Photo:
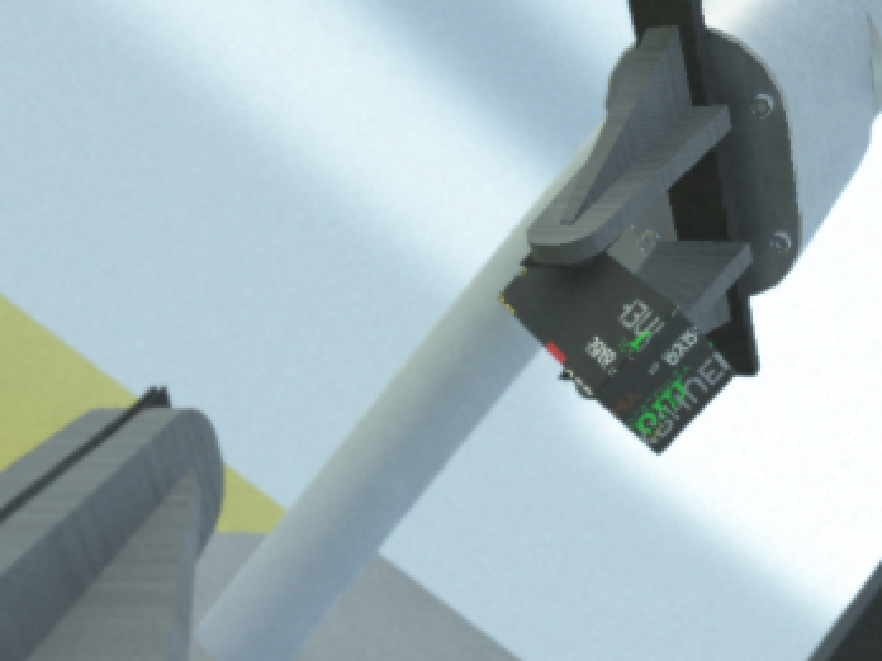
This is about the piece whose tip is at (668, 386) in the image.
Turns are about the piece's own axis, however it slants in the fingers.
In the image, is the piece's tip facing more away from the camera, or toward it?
Toward
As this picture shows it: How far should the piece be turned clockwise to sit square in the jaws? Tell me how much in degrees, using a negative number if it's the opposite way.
25
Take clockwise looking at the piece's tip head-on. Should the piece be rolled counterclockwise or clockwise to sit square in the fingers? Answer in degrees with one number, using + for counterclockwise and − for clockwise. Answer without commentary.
-25
